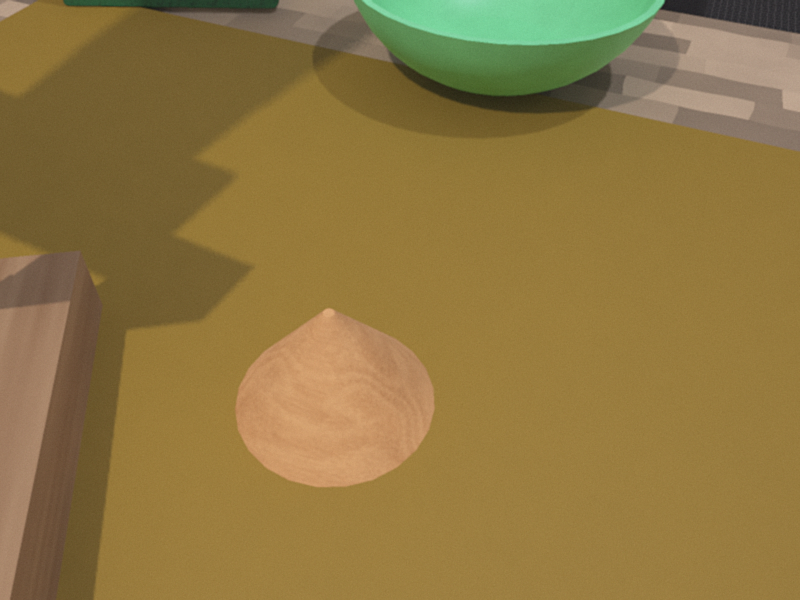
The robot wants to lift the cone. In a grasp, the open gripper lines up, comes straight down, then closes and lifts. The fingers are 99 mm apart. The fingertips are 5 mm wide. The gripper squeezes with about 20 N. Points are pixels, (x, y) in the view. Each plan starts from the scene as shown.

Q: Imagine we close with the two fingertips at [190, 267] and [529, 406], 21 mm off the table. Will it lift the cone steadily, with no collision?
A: No.

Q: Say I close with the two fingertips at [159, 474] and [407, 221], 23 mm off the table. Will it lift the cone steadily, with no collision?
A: No
